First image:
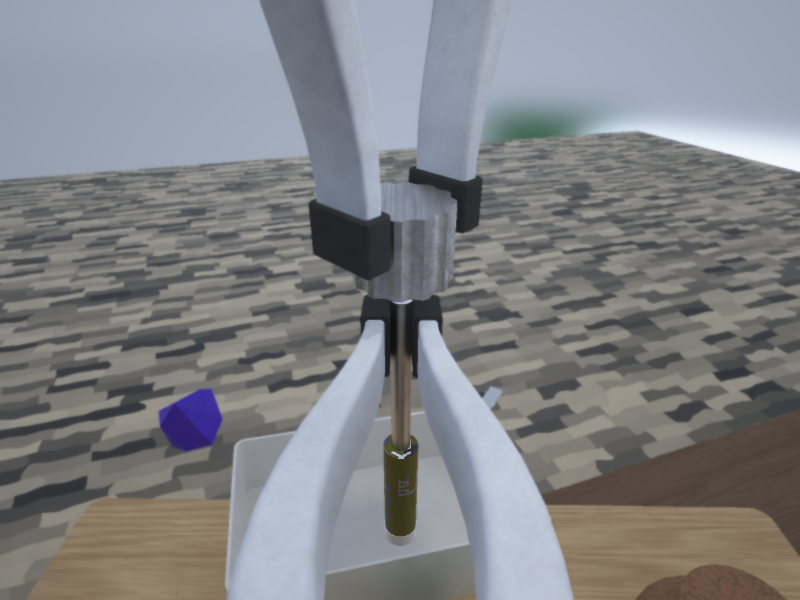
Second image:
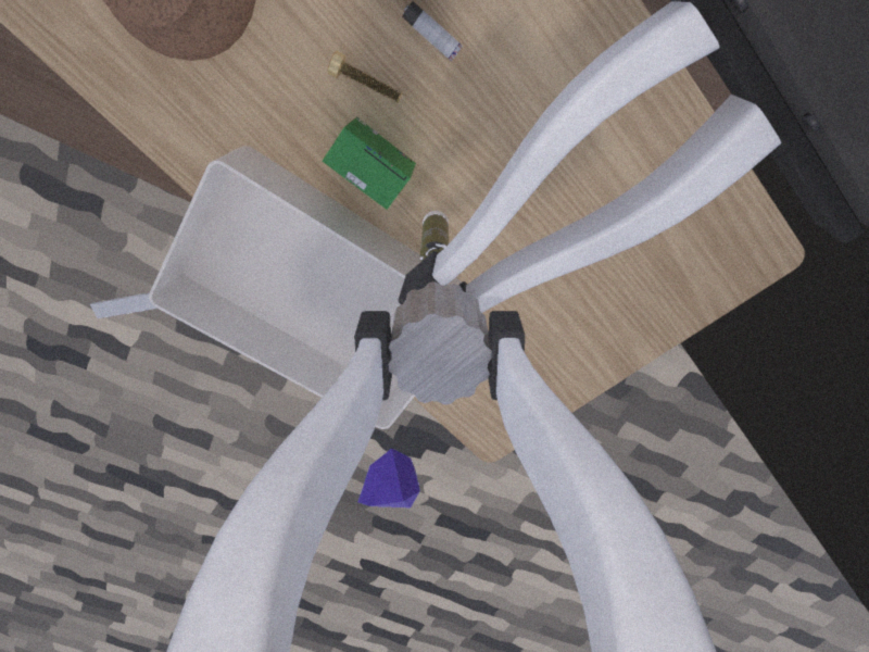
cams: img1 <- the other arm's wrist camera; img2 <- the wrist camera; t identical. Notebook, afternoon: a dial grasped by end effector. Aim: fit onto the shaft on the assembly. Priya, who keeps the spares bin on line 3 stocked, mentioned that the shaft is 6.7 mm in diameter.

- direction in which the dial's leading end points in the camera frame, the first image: [0.00, 0.85, 0.52]
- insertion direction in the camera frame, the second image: [0.01, -0.44, 0.90]
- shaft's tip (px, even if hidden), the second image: (433, 317)
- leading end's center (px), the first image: (401, 275)
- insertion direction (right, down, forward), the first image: [0.00, 0.85, 0.52]
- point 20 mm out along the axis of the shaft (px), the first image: (401, 234)
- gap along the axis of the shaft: 8.7 mm
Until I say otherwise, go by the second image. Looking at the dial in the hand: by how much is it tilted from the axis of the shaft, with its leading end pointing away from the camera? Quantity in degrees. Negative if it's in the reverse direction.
0
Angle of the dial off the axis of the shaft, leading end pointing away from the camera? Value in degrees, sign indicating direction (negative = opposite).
0
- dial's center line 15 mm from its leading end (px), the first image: (401, 225)
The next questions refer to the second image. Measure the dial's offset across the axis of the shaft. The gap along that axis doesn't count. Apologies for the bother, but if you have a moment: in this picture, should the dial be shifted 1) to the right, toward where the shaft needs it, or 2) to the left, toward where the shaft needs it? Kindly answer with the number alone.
2
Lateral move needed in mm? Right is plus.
-1.8 mm
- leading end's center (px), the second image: (439, 324)
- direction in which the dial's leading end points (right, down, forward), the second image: [0.01, -0.44, 0.90]
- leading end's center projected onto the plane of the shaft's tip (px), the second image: (439, 312)
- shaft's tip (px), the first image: (401, 298)
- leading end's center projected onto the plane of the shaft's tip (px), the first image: (401, 302)
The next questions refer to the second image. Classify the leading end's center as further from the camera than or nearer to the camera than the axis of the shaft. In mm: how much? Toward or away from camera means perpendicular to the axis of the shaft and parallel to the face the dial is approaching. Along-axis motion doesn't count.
nearer, 1.8 mm
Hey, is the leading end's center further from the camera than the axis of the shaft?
no
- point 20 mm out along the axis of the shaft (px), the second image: (433, 347)
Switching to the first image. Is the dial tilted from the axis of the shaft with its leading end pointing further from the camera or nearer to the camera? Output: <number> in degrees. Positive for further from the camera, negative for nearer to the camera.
0
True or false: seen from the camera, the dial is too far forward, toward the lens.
True
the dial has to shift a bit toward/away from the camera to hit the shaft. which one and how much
away, 2.5 mm
